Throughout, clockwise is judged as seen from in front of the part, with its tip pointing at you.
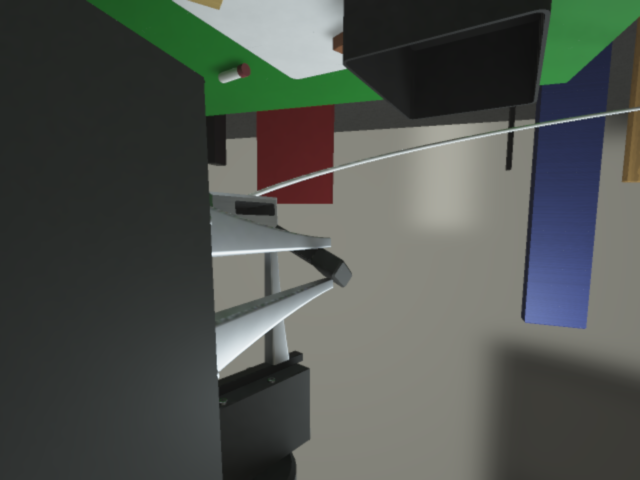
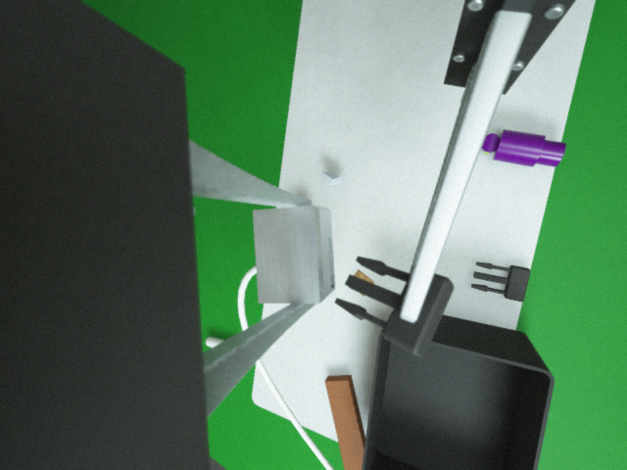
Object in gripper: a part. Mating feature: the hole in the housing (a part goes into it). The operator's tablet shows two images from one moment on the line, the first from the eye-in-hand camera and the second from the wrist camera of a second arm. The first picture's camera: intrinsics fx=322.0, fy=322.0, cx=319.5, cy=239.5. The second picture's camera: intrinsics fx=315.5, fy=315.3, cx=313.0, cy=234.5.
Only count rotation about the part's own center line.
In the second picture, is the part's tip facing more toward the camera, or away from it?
Away

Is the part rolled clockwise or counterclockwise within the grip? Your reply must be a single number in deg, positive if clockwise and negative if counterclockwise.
-22
